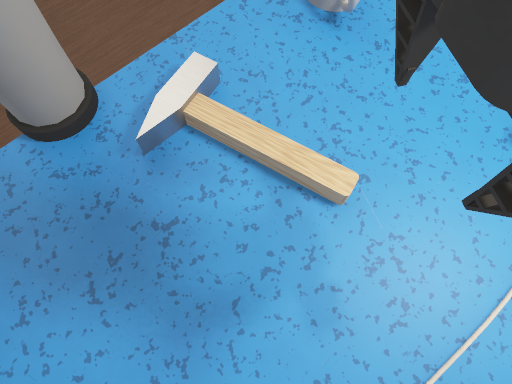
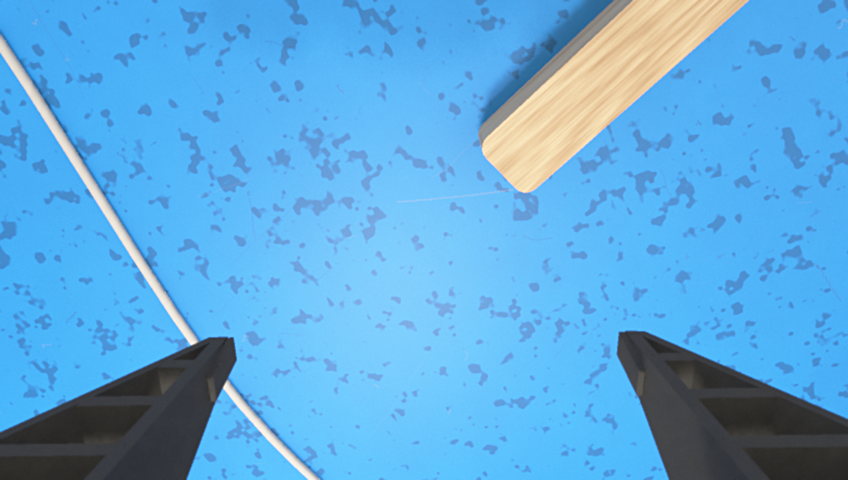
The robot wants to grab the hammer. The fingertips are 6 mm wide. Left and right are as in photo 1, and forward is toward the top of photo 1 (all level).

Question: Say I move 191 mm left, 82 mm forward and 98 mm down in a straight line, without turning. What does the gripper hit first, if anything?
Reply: Nothing
